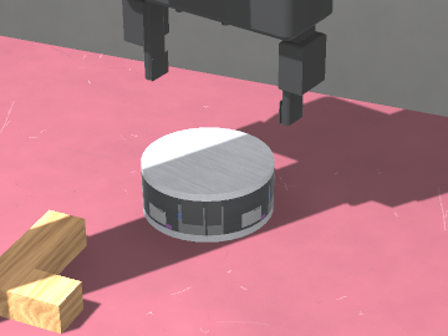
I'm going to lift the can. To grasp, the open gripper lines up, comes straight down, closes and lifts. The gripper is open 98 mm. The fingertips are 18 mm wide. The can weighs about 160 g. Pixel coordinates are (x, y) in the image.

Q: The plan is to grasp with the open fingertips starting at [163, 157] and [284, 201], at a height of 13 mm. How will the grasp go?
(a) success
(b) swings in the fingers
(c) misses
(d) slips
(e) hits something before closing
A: a
